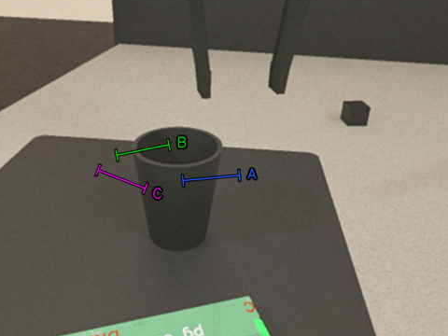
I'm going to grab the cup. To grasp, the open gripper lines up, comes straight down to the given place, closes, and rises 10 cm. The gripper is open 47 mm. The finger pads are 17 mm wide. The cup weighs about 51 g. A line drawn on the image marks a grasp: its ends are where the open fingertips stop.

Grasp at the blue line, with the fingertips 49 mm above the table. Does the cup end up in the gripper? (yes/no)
yes
